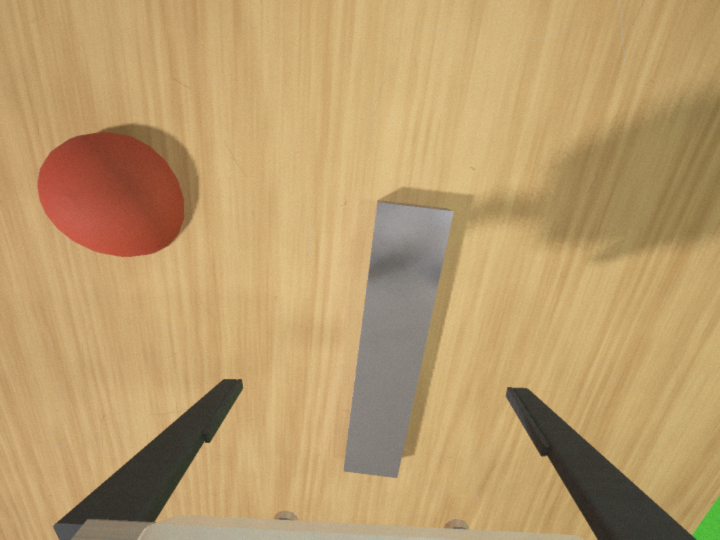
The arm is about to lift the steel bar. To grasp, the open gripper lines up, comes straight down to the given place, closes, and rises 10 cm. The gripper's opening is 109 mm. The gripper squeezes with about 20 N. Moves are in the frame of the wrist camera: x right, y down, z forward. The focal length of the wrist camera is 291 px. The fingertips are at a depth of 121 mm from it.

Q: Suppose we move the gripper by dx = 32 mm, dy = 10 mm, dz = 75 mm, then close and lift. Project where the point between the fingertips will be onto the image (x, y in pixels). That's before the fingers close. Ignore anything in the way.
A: (414, 357)

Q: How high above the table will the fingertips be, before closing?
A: 4 mm

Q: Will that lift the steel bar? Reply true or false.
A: true

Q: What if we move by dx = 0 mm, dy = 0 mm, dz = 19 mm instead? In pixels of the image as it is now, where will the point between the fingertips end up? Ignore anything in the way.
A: (370, 371)

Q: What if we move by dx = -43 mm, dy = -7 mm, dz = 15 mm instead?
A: (278, 360)

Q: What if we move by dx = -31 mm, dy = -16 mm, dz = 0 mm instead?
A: (297, 349)
